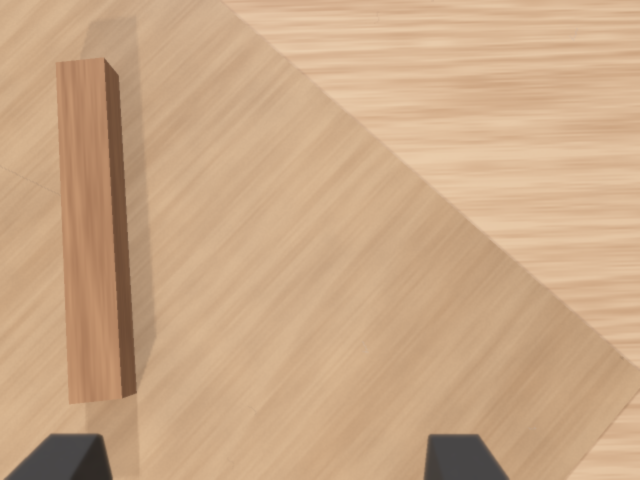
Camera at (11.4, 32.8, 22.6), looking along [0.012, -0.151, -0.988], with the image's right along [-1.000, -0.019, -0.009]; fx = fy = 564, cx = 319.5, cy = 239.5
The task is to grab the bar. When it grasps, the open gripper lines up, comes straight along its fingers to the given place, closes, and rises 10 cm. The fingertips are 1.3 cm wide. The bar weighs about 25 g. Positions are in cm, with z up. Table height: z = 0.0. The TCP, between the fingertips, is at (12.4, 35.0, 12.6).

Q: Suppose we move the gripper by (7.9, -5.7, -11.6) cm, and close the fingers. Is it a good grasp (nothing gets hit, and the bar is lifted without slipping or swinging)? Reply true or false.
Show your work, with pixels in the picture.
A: Open fingertips: (29, 232) and (167, 232)
Their height above the table: 1.1 cm
Way in: clear.
The fingers overlap it by 1.2 cm from their tips.
Width at the pads: 2.0 cm
Once gripped, the pads press on it head-on.
Weight: about 25 g
Center of mass: (95, 226)
The pads can hold that.
Answer: true
